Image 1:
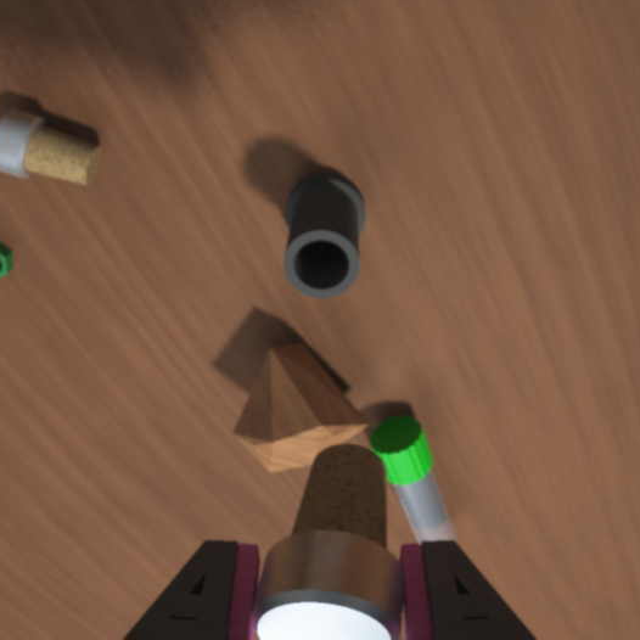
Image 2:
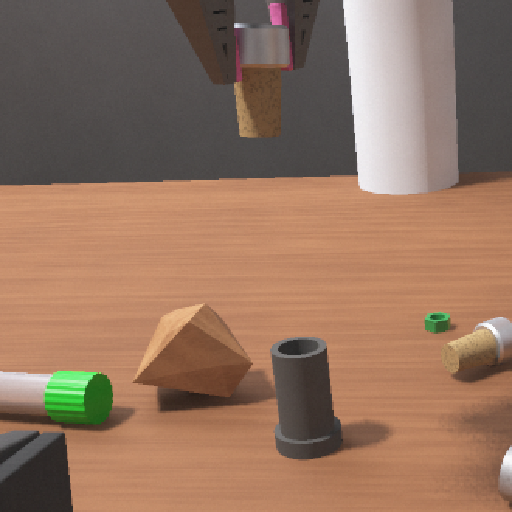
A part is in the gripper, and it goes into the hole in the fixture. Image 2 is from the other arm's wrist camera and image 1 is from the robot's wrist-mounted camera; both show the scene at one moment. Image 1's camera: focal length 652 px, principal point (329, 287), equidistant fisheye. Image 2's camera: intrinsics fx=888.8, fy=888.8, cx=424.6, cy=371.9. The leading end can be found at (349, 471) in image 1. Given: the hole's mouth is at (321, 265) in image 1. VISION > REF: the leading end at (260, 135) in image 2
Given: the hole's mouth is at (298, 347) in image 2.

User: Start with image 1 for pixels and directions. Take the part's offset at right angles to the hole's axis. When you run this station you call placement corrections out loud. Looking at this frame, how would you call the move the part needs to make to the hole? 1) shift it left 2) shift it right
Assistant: 1
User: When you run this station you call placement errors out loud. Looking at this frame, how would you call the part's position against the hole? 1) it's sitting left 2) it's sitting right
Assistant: 2
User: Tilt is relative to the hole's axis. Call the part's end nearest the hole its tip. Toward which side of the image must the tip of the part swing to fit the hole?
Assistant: Left
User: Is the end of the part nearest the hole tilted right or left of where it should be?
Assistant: right
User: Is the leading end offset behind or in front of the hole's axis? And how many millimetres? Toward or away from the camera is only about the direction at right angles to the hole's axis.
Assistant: In front, 0.7 mm
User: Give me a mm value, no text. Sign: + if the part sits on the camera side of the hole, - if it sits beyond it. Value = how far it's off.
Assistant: 0.7
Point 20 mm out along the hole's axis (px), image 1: (317, 312)
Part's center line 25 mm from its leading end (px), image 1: (326, 621)
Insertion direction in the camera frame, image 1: [0.02, -0.49, 0.87]
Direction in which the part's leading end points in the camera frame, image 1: [0.12, -0.48, 0.87]
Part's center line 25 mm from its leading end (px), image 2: (255, 34)
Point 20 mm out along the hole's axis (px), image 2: (291, 283)
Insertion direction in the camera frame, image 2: [0.04, 0.91, 0.42]
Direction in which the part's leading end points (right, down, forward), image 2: [-0.01, 0.94, 0.34]
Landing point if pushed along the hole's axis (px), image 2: (286, 354)
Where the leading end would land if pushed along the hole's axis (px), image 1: (348, 263)
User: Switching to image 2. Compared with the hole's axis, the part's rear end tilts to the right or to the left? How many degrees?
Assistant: Right, 4°
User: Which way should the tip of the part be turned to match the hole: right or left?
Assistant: Right
